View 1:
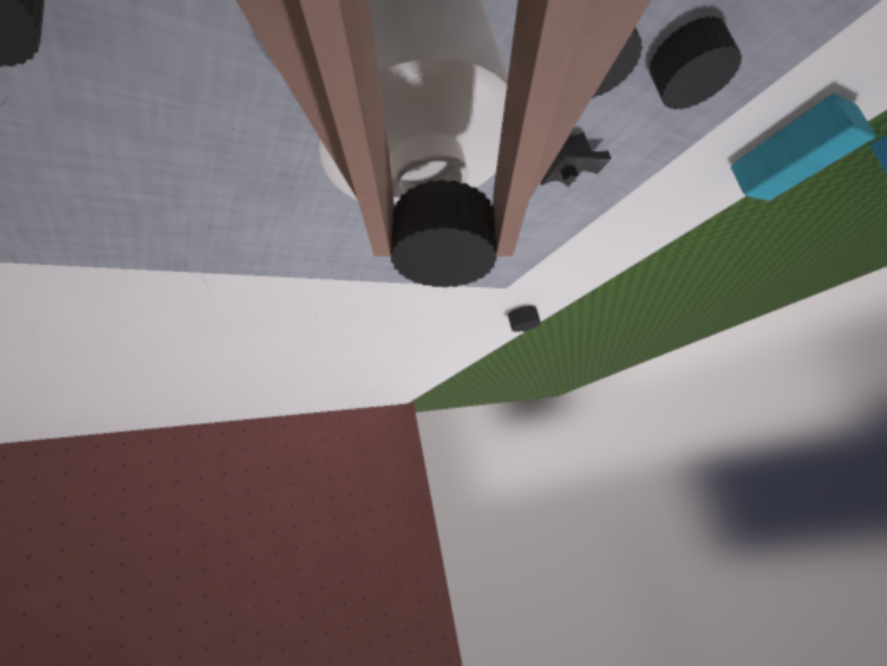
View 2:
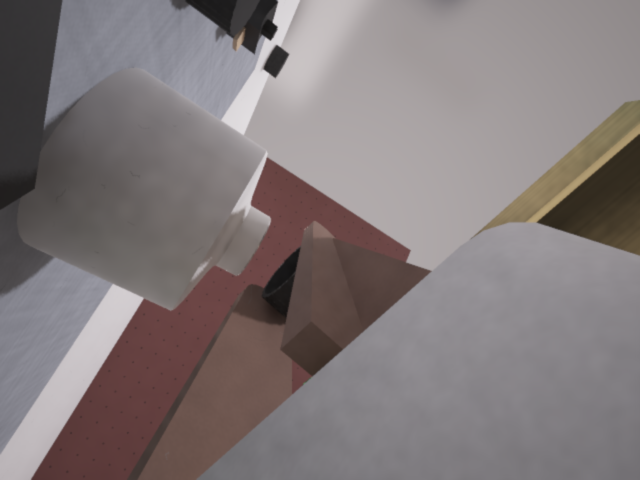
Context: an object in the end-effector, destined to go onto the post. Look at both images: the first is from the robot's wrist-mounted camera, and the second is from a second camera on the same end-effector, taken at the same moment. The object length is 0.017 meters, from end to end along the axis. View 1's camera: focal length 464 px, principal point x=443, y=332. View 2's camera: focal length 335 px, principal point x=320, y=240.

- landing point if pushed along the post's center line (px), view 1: x=434, y=175
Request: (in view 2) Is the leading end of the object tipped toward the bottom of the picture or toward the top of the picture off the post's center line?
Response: up
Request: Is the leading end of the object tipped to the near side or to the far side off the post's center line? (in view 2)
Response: far side
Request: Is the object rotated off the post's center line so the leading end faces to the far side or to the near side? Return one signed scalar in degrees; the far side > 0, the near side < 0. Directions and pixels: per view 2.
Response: +2
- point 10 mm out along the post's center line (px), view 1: x=436, y=209
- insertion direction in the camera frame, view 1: [-0.20, -0.93, 0.32]
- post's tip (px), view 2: x=253, y=246
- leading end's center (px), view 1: x=443, y=215
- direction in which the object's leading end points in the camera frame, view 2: [-0.70, -0.68, -0.22]
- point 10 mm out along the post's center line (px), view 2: x=275, y=258
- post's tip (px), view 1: x=430, y=184
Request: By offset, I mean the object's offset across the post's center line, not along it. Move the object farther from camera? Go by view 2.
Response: Yes
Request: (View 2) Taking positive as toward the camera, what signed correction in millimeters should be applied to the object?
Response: -4.3 mm
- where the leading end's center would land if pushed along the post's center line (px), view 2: x=254, y=247
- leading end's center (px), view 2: x=289, y=266
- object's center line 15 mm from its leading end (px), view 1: x=443, y=256
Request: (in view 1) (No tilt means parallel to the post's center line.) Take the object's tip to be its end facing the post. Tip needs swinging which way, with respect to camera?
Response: Toward the camera.
